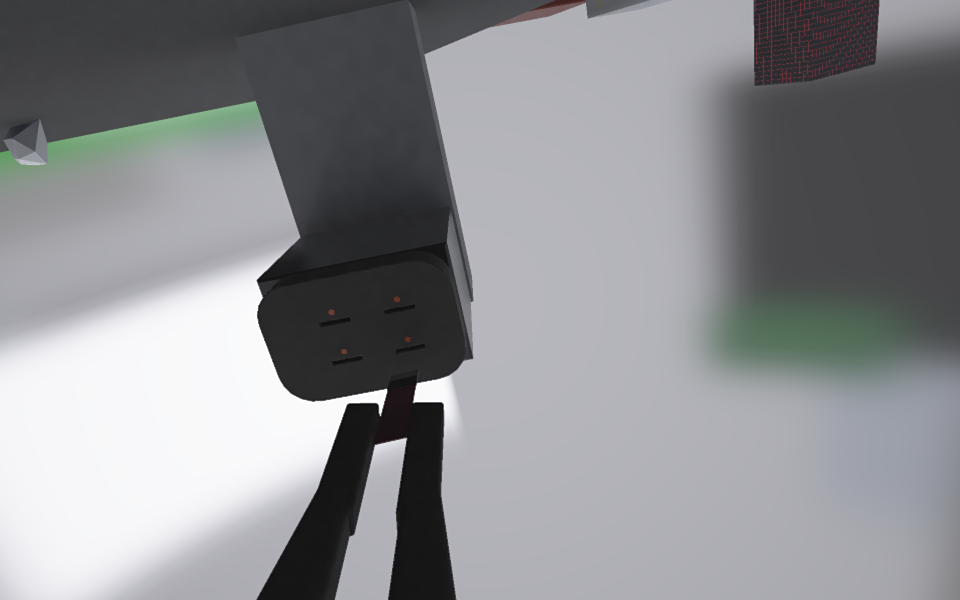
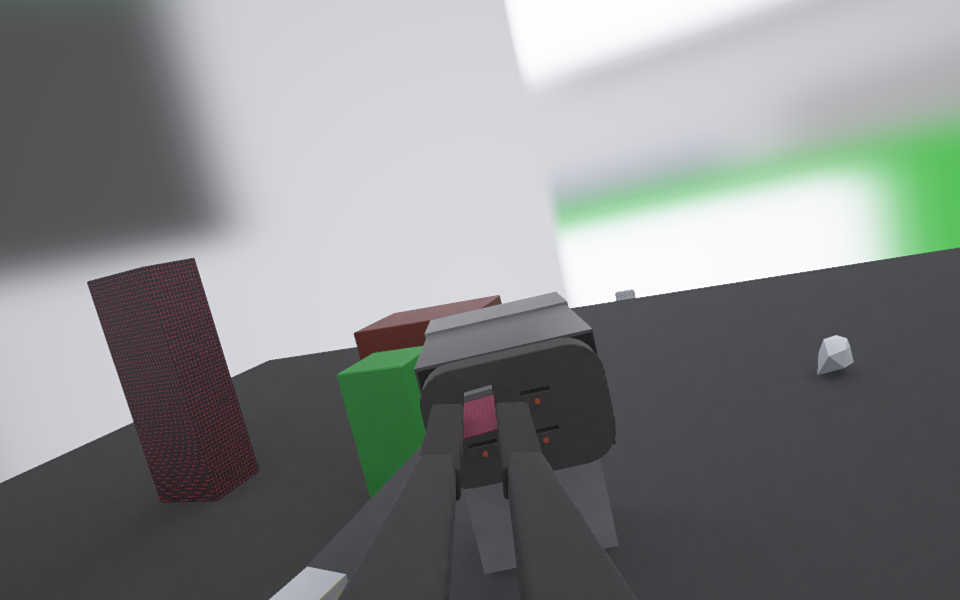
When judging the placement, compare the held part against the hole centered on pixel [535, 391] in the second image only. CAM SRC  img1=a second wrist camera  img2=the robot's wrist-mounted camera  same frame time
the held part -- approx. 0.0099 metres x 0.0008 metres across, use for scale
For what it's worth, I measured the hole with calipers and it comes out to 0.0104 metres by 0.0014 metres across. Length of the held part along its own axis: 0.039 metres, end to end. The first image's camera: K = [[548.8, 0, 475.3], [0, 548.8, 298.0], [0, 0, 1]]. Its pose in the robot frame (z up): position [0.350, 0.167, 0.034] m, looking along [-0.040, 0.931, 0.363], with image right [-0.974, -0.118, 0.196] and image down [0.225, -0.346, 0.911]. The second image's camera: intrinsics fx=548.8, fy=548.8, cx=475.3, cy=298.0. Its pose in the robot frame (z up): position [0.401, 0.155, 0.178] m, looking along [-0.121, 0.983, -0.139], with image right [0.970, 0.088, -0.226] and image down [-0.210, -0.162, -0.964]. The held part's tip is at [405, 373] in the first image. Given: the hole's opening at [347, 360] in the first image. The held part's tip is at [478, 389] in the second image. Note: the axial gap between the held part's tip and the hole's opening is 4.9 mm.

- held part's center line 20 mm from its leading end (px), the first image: [398, 404]
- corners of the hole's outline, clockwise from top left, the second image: [520, 392], [549, 386], [549, 389], [521, 396]
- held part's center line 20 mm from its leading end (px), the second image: [479, 410]
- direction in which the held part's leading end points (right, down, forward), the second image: [-0.02, -0.15, 0.99]
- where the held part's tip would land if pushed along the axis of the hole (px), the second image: [477, 385]
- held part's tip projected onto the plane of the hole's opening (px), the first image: [406, 366]

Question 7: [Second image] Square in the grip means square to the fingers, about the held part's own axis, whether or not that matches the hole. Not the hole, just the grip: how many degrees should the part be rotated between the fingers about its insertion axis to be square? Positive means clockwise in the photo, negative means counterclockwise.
14.7°

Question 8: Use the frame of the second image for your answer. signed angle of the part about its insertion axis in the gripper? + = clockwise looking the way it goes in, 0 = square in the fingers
-14.7°

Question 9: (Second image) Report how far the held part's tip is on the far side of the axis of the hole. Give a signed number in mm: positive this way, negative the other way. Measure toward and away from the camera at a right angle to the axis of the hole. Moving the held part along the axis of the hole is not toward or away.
-6

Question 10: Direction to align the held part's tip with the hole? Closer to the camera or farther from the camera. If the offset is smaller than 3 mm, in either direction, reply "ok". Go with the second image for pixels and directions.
farther

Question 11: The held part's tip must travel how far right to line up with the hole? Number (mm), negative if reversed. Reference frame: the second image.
20

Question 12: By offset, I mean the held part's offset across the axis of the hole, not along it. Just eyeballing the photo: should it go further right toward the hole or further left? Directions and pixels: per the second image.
It should go further right.

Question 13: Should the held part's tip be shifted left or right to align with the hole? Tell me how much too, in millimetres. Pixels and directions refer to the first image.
20 mm left

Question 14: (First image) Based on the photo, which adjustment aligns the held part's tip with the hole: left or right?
left
